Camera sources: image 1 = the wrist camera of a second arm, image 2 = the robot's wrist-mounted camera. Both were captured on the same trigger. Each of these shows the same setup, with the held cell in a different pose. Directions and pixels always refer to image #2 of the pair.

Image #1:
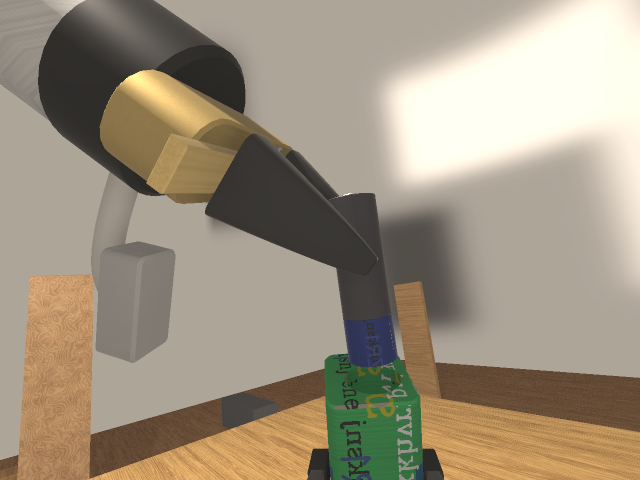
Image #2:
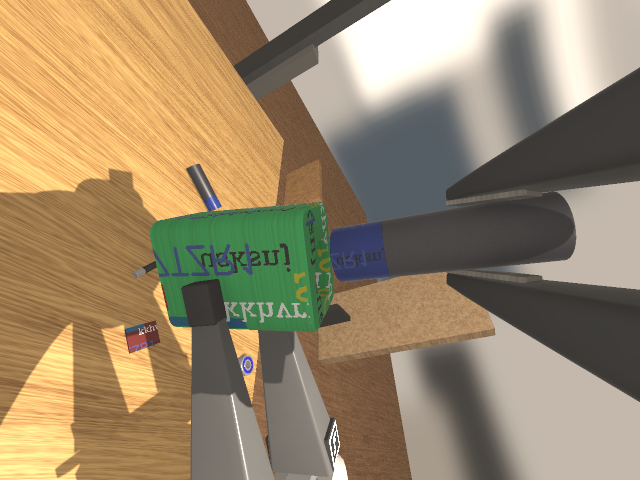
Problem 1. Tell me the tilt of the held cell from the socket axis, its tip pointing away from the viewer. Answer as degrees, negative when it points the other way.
6
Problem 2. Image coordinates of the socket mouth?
(323, 268)
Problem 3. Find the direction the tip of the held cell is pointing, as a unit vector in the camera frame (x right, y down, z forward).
[-0.93, 0.15, 0.34]

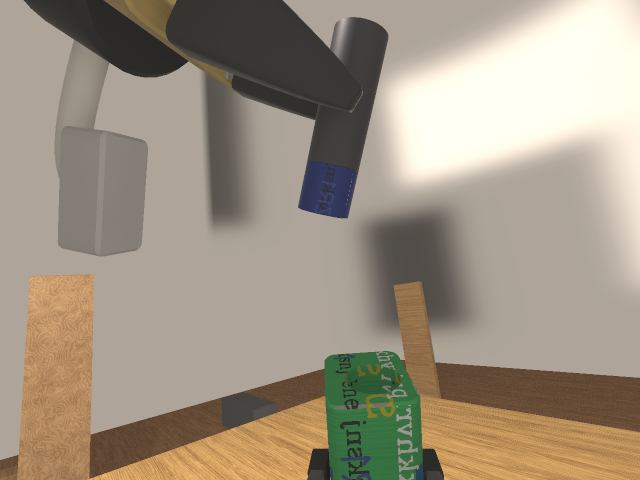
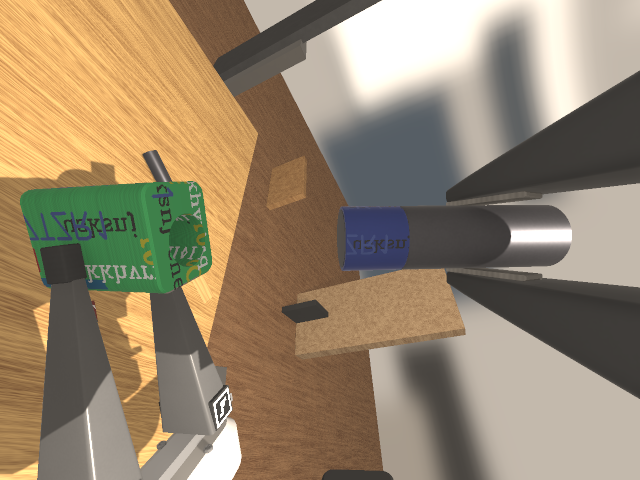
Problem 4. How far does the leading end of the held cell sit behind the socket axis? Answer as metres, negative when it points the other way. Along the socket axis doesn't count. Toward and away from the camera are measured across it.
-0.0168
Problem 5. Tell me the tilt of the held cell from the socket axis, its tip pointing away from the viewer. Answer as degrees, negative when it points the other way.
-16
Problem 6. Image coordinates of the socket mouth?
(188, 240)
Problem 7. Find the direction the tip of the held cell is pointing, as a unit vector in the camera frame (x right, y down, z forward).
[-1.00, 0.01, -0.06]

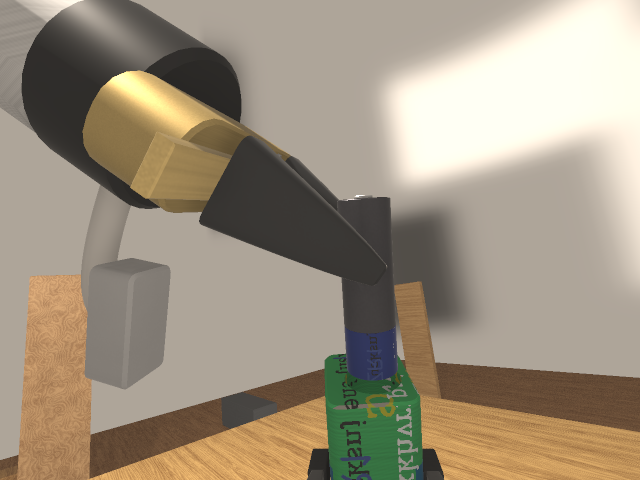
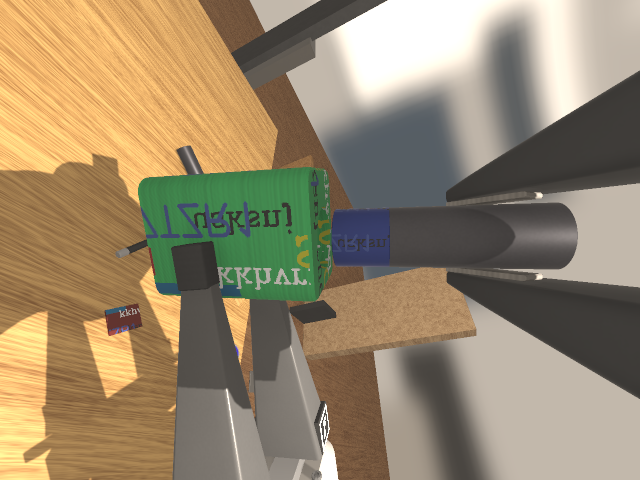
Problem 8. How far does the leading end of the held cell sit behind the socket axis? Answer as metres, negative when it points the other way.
0.0000
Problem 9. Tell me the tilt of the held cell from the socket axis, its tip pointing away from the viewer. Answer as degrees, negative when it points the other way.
0
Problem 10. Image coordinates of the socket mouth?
(324, 237)
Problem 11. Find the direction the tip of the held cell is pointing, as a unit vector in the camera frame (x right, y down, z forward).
[-0.98, 0.01, 0.22]

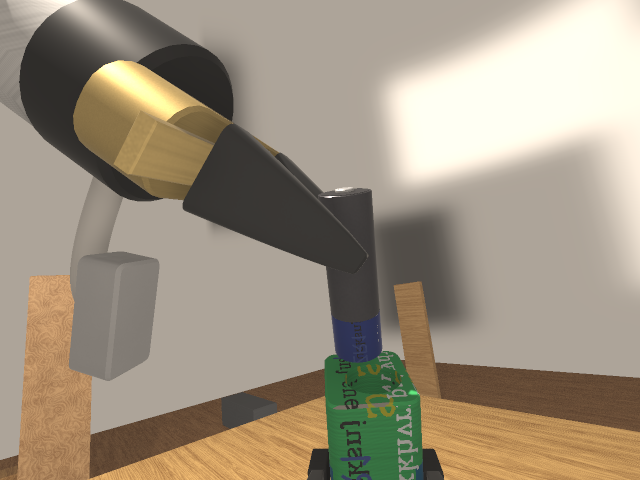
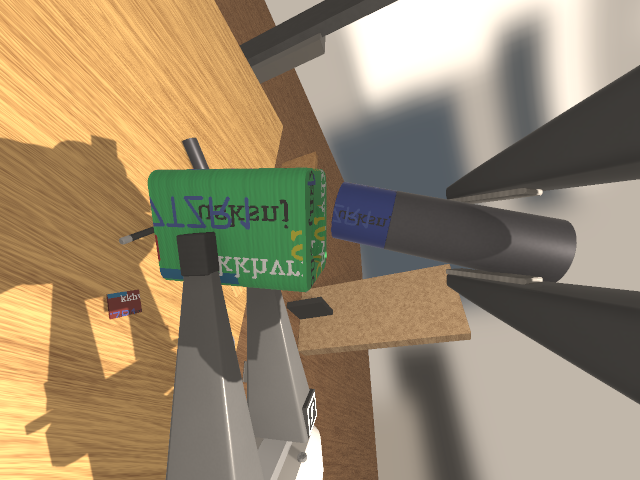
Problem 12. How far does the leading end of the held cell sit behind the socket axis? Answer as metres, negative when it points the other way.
-0.0058
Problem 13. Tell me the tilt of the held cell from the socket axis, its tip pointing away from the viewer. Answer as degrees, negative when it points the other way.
1
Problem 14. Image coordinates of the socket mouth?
(318, 233)
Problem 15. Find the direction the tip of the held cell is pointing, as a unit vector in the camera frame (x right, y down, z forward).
[-0.95, -0.21, 0.22]

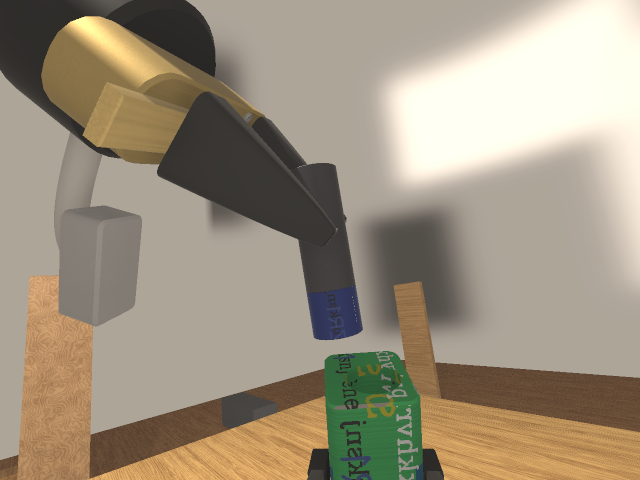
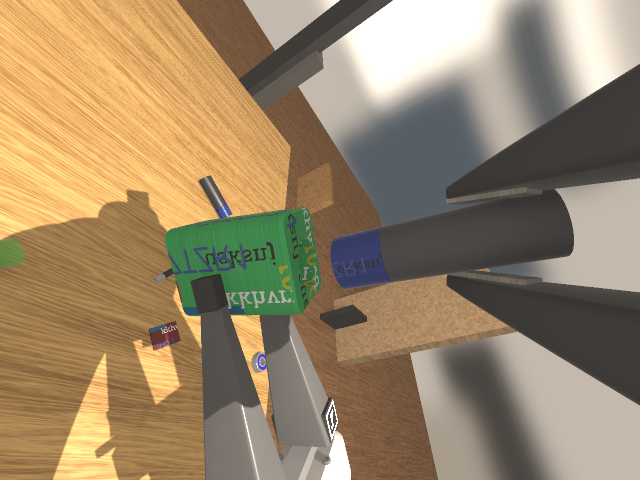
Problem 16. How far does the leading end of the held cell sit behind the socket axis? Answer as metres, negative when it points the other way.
-0.0132
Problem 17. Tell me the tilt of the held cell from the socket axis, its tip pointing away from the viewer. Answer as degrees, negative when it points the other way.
8
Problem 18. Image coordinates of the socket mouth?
(307, 262)
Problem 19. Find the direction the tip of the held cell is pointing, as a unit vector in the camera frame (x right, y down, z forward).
[-0.88, 0.21, 0.42]

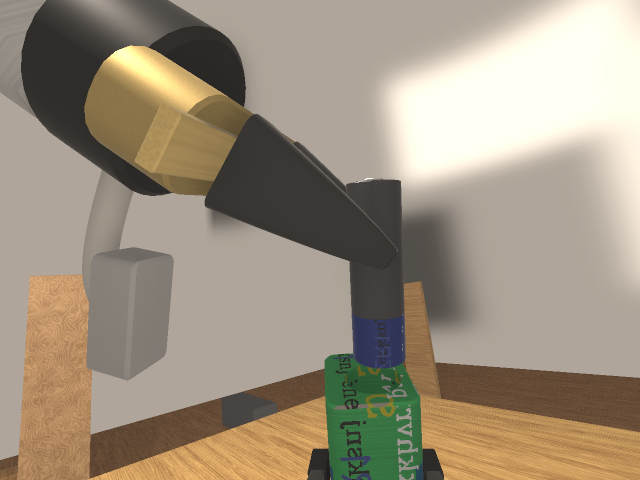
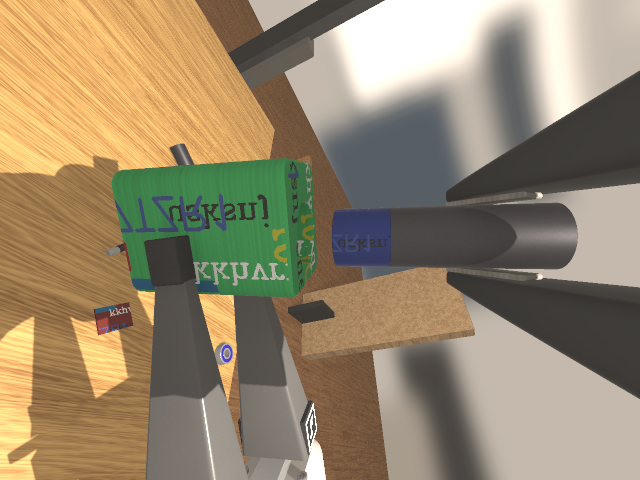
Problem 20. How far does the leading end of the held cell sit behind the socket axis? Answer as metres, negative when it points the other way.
0.0033
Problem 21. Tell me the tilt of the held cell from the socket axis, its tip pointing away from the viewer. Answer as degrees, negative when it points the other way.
-1
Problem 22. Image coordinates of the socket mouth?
(306, 232)
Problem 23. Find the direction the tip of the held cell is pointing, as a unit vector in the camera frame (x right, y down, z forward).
[-0.98, 0.01, 0.20]
